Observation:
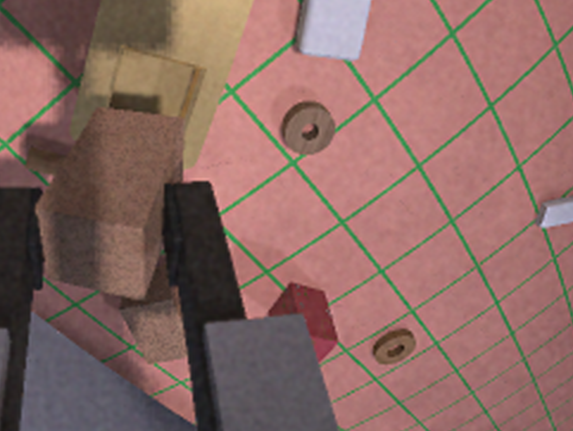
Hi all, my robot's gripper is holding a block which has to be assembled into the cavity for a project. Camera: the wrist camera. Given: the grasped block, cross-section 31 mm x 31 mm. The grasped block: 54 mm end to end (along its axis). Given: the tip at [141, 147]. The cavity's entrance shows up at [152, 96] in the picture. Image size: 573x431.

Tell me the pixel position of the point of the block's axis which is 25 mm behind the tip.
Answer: [121, 192]

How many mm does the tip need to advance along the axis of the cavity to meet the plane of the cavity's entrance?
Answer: 37.1 mm

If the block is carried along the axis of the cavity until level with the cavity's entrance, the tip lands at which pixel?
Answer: [145, 104]

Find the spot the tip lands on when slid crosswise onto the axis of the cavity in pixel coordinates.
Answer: [149, 138]

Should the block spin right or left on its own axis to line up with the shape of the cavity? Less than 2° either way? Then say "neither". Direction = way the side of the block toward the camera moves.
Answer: right

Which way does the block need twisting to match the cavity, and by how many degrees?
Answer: Clockwise, 15°

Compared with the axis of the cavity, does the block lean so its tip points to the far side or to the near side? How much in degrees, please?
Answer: 9° to the near side

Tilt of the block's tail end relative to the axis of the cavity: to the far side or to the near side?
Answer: far side

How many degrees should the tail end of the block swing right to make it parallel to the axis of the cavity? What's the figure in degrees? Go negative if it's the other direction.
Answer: 12

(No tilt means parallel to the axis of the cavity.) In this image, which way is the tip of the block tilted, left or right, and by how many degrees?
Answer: Right, 12 degrees

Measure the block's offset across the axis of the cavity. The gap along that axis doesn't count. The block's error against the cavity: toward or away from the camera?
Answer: Away

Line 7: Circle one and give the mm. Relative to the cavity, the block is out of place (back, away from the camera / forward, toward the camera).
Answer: Back, away from the camera, 3.8 mm
